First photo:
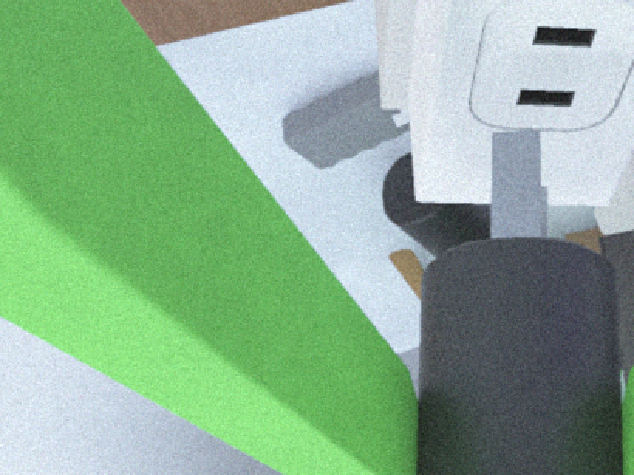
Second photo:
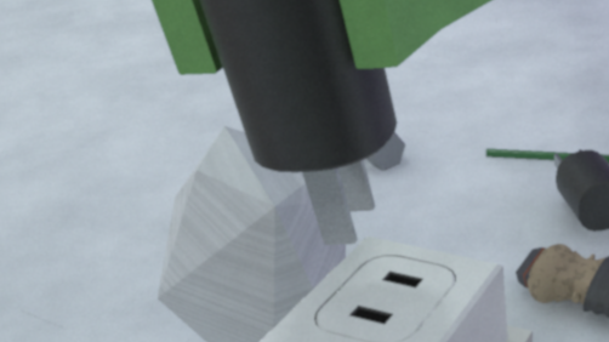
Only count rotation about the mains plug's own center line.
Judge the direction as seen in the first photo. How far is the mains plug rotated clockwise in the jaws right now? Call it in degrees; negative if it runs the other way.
-5
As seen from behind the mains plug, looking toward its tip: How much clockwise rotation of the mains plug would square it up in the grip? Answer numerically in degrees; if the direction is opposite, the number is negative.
5
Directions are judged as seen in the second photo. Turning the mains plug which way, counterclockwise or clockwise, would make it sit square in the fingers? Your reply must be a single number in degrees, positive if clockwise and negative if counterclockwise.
5
